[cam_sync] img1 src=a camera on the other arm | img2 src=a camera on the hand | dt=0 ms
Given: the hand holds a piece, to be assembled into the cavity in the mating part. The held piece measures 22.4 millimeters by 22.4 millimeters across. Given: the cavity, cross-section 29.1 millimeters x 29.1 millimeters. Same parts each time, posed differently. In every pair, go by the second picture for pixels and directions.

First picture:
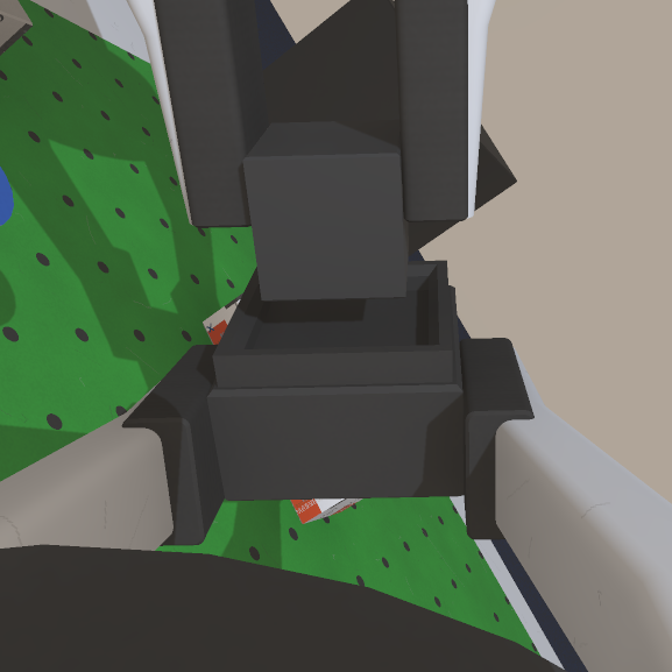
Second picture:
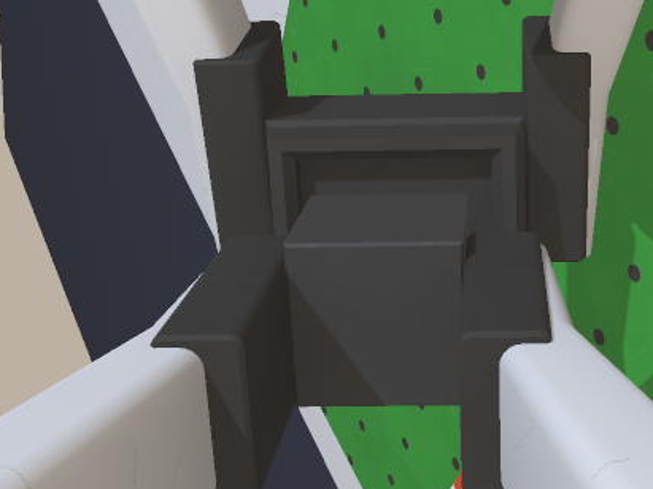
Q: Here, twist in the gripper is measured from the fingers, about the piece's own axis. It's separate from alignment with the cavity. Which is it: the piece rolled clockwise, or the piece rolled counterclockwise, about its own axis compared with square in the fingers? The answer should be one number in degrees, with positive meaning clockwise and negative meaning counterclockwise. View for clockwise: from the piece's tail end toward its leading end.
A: 0
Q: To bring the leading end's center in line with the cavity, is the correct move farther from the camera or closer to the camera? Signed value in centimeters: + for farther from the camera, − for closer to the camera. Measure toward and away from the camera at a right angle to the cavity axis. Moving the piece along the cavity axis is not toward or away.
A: 0.00
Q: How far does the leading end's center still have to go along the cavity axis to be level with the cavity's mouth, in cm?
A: 0.55 cm

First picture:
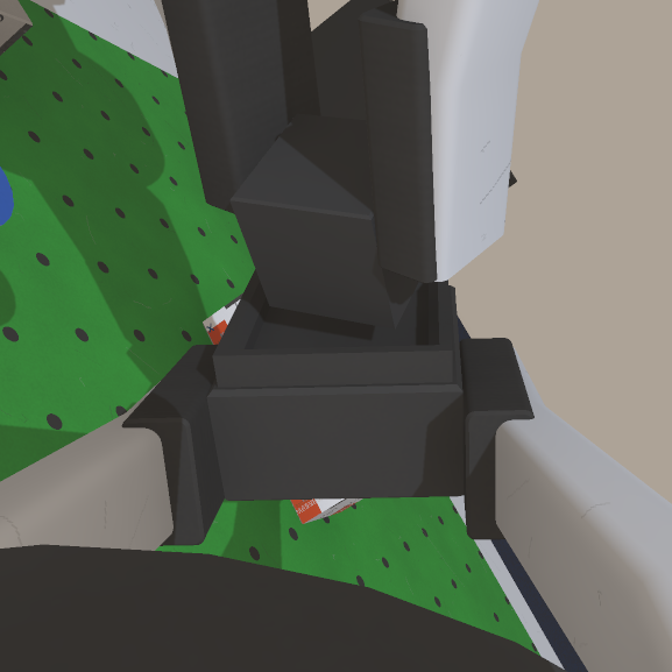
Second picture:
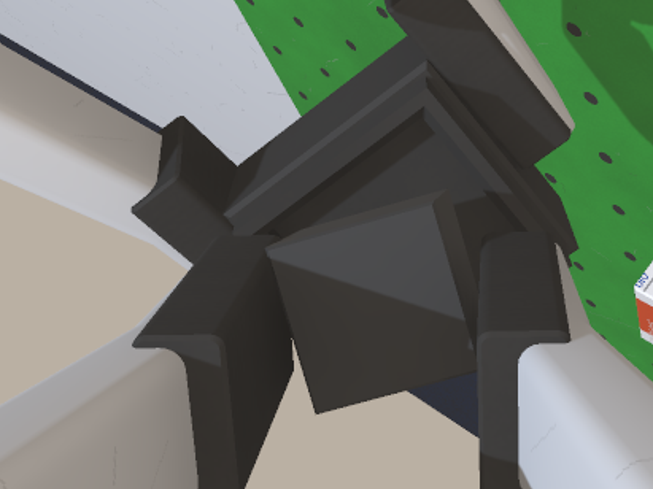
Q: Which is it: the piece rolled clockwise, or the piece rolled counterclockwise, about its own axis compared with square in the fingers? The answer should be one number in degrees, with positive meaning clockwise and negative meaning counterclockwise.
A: -15
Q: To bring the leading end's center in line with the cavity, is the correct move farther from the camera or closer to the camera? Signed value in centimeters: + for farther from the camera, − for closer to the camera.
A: -0.26
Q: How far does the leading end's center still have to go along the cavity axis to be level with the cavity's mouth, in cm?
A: 0.50 cm

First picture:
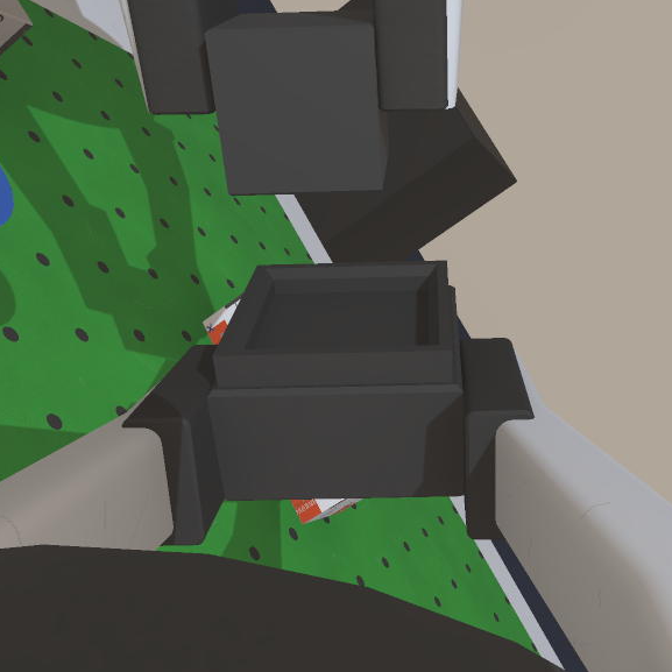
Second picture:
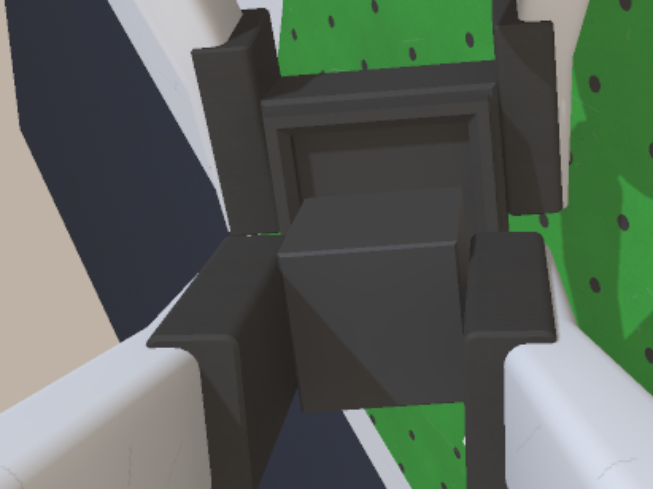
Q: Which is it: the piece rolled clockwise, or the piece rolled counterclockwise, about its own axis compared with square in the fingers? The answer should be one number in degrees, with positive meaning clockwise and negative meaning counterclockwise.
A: -3
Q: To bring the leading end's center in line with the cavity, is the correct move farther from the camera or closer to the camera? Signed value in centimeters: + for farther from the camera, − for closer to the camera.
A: 0.10
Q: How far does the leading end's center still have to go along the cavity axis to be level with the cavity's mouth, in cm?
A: 2.25 cm

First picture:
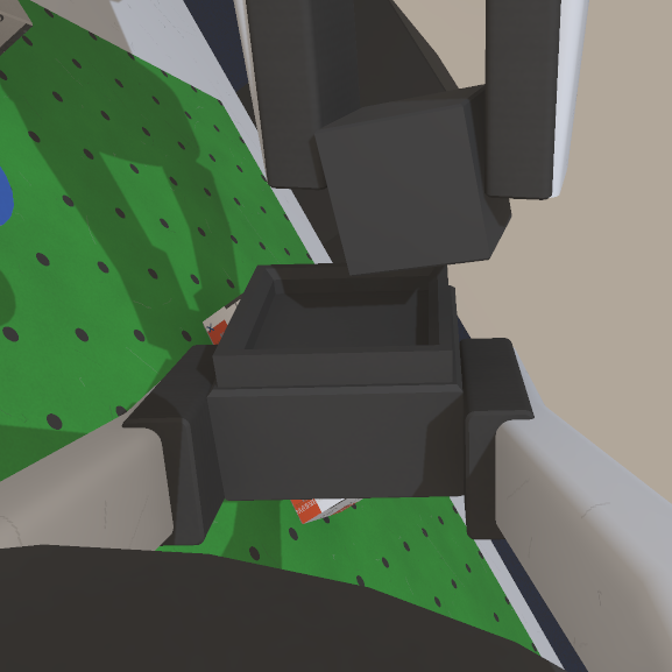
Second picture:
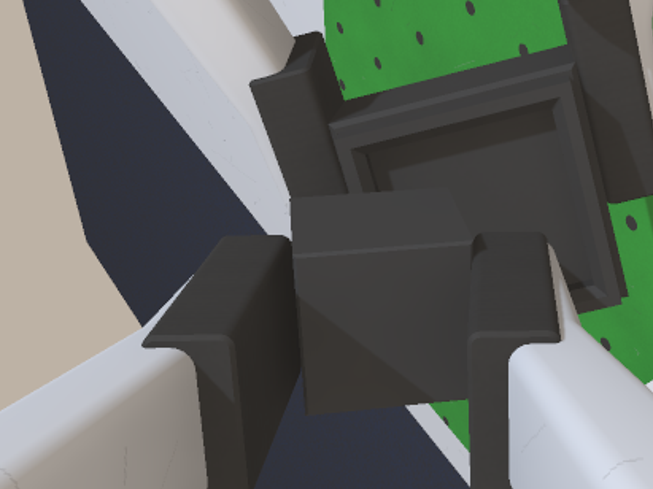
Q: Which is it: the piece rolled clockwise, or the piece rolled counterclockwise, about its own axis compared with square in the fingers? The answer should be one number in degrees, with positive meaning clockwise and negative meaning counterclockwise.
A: 0
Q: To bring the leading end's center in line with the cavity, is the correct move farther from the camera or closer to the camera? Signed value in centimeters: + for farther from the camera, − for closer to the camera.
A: -0.62
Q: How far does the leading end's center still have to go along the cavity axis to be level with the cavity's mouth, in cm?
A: 1.00 cm

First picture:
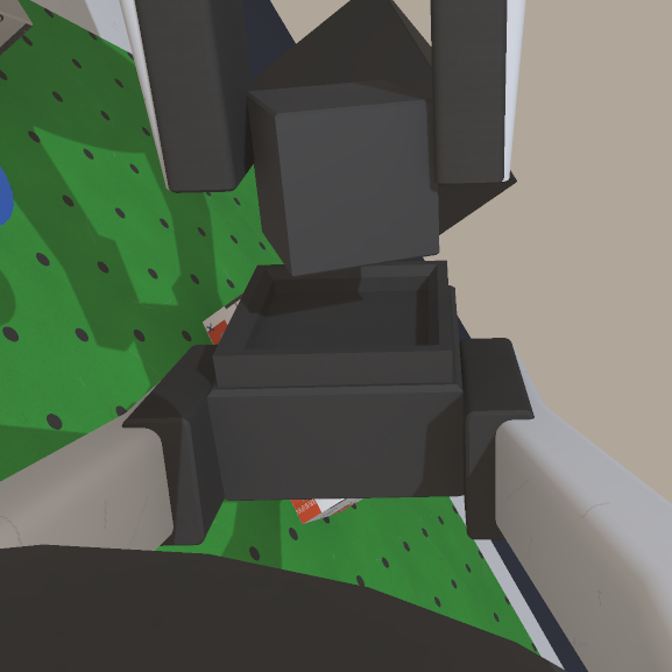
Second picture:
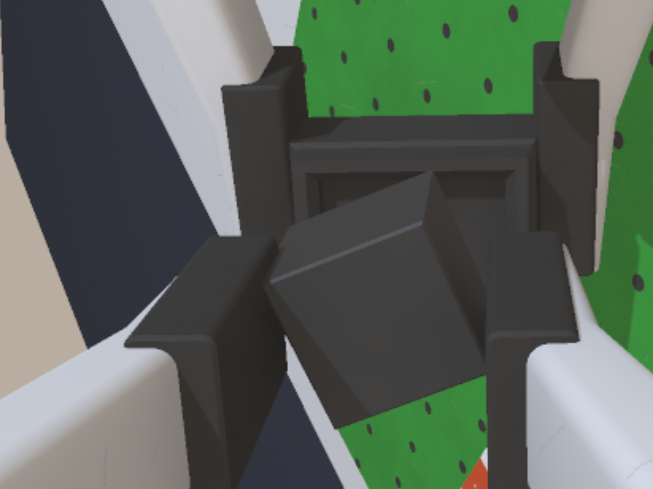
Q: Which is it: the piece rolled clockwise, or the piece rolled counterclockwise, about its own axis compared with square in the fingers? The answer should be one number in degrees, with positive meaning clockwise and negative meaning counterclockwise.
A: -21
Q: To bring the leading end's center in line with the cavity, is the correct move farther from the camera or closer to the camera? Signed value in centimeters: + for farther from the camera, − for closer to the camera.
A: 0.48
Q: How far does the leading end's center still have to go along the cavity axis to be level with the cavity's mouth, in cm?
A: 1.26 cm
